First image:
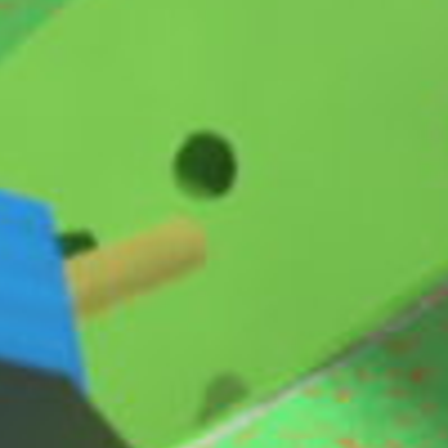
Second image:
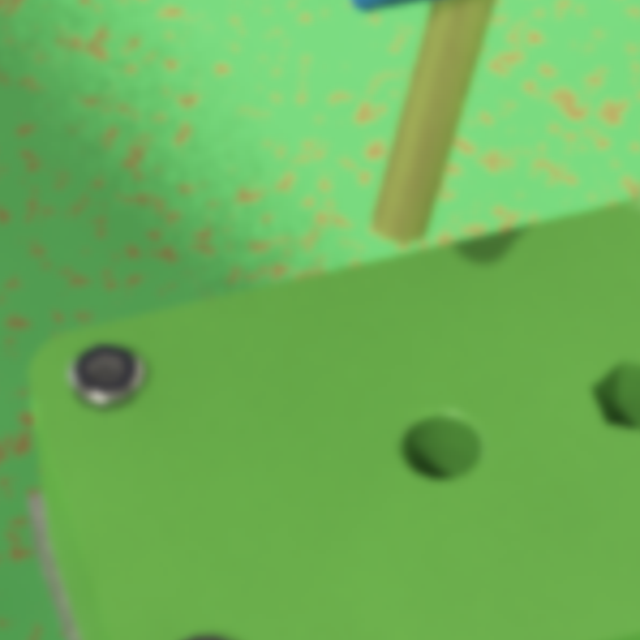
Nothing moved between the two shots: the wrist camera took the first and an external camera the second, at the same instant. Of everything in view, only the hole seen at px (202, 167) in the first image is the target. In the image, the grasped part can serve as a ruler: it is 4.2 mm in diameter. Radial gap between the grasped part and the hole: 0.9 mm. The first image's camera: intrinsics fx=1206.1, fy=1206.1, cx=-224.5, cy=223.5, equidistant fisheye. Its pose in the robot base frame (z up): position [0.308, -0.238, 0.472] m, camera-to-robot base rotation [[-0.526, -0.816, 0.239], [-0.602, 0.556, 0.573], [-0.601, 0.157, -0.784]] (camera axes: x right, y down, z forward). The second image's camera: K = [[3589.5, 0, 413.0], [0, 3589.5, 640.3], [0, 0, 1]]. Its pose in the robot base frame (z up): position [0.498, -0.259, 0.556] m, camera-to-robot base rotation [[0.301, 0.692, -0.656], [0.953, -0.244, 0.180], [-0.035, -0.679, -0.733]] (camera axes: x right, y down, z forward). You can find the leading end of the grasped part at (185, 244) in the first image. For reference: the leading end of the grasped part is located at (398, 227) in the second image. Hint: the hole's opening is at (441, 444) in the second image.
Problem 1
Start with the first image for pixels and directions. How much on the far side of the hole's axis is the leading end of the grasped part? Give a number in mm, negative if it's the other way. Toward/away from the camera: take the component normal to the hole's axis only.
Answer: -5.1
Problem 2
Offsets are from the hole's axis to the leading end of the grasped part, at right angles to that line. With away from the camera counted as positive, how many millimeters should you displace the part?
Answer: 5.1 mm
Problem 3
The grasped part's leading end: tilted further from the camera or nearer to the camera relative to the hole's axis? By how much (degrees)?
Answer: 9° nearer
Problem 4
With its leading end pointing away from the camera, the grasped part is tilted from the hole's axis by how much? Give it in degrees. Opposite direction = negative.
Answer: -9
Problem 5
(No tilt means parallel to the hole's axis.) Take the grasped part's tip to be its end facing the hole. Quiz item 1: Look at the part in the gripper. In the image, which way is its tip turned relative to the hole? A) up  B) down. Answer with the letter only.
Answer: A
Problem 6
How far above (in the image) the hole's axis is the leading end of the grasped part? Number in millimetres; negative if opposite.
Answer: -5.9
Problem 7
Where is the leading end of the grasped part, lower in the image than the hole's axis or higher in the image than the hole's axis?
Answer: lower
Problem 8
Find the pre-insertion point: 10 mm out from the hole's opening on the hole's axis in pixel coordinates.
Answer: (154, 165)
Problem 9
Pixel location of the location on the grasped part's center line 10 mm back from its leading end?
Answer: (105, 279)
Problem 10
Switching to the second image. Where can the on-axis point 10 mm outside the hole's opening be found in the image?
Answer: (444, 359)
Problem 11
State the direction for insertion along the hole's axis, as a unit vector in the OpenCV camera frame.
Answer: [-0.01, 0.56, 0.83]
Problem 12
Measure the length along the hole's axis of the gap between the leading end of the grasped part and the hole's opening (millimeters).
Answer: 16.0
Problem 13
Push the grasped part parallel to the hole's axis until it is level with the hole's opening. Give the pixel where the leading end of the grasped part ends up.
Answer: (396, 368)
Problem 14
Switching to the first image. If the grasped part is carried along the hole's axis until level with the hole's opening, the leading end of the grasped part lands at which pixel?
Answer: (260, 237)
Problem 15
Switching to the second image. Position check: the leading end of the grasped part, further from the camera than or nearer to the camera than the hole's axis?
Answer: further
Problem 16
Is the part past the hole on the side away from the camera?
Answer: Yes
